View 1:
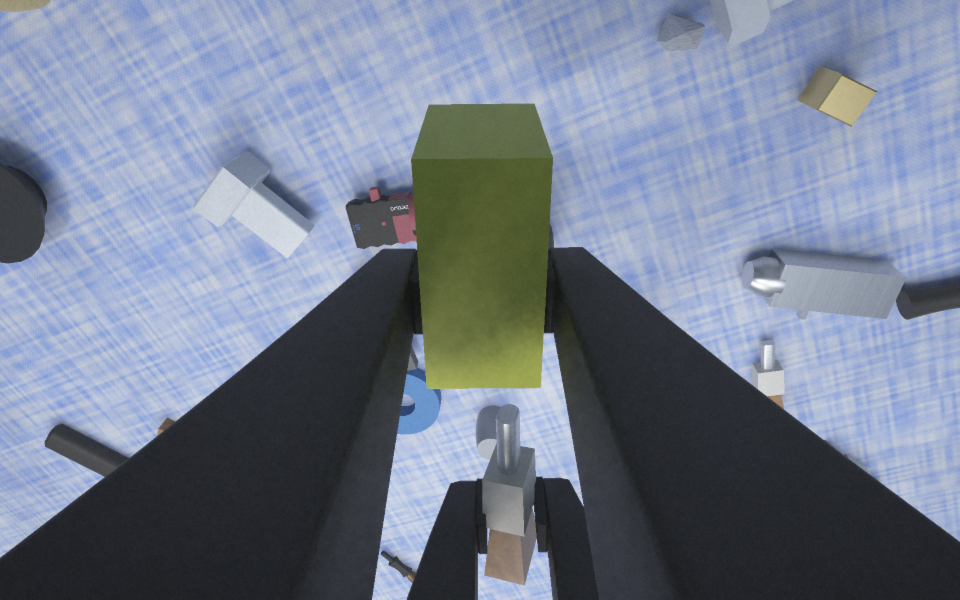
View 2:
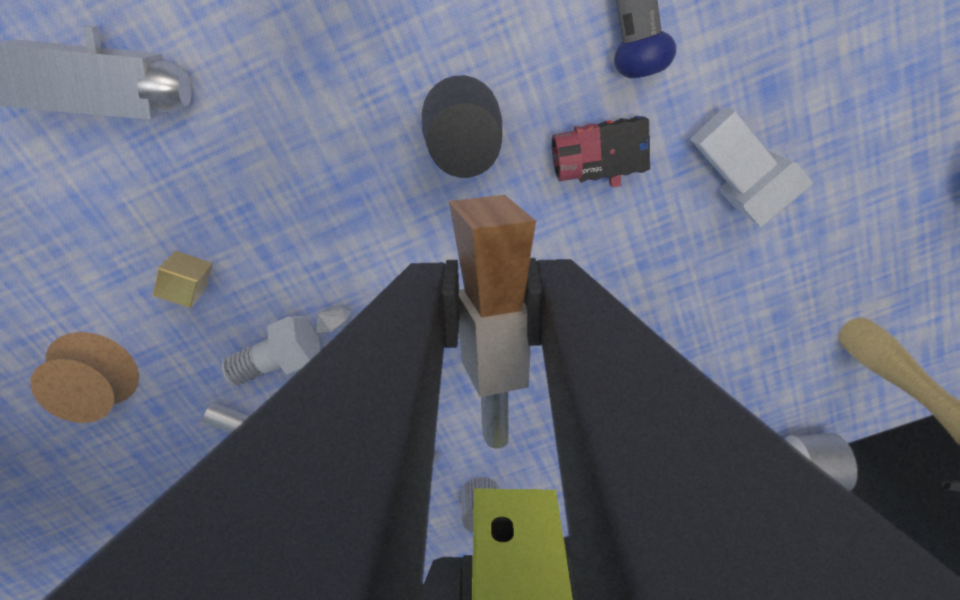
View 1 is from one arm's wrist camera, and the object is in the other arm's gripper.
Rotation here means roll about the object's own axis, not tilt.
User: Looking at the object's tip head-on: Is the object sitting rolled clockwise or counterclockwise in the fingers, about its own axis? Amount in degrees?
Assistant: clockwise, 17°

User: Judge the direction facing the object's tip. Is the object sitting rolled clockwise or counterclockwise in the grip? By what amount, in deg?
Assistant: clockwise, 17°
